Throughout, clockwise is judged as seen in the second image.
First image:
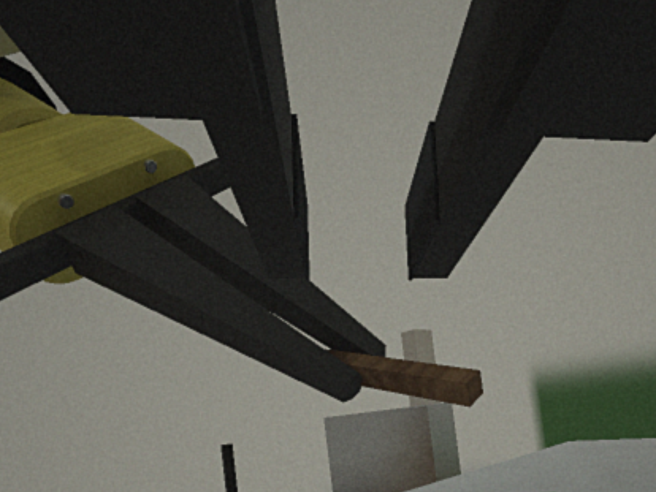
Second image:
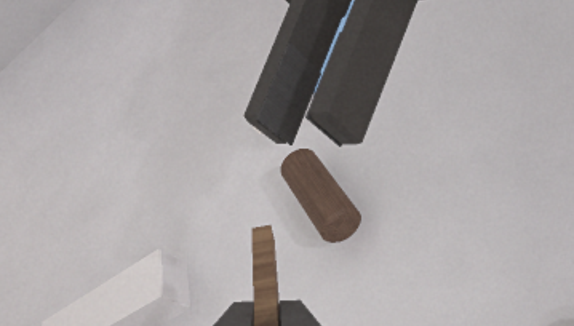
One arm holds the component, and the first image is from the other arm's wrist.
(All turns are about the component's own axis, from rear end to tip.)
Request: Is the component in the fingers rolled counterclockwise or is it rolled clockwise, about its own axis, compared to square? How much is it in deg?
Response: Counterclockwise, 9 degrees
